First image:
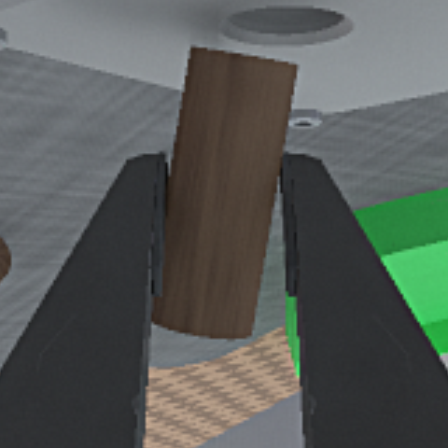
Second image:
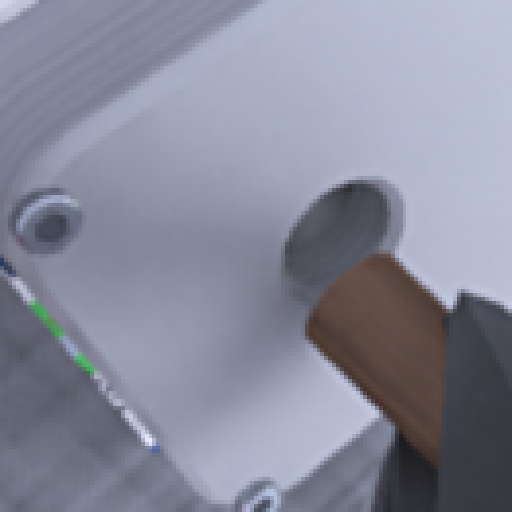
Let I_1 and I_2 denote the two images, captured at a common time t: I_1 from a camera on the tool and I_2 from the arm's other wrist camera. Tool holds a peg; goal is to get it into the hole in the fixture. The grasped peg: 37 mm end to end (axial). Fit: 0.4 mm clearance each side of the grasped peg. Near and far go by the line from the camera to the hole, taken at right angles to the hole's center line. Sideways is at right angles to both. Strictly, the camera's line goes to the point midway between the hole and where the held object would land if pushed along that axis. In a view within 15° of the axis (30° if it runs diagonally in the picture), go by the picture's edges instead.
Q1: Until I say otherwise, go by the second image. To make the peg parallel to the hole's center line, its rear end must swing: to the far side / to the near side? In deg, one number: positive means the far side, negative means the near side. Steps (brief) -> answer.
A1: Tip at [349, 297]
10 mm back along its center line: [405, 351]
If it were straight, that would be at [397, 343]
The difference has a component of 13.8 px to the far side
At about 4.65 px/mm, that's 13.8 / 4.65 = 3.0 mm
Its rear end leans asin(3.0 / 10) = 17° that way, so its tip points to the near side
So: -17
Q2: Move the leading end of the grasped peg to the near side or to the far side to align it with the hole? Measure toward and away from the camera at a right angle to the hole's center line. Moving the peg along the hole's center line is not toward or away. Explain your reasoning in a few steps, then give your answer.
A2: The second image: tip at [349, 297], hole at [345, 242]
The first image: tip at [244, 55], hole at [286, 27]
Let g be the gap along the axis, d the offset away from the second image's camera, and s the offset downward in the second image
s ≈ 4.6 mm
In the second image it looks 5.1 mm out along the axis: 0.77 g + 0.64 d - 0.01 s = 5.1
In the first image it looks -5.7 mm across the axis (right is positive): -0.58 d - 0.82 s = -5.7
Solving: g = 3.9 mm, d = 3.3 mm
So: Near side
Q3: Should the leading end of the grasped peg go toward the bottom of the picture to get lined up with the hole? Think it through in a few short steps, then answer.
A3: Tip at [349, 297], hole at [345, 242]
Gap along the axis ≈ 3.8 mm
Pushed straight in, it lands at [332, 281]
Its miss has a component of 36.6 px toward the bottom of the picture
Scale that way ≈ 8.02 px/mm
Offset = 36.6 / 8.02 = 4.6 mm
So: No
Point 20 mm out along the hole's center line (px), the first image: [287, 172]
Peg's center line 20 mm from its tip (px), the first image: [219, 200]
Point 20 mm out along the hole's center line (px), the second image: [444, 334]
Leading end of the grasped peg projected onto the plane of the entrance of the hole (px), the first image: [244, 28]
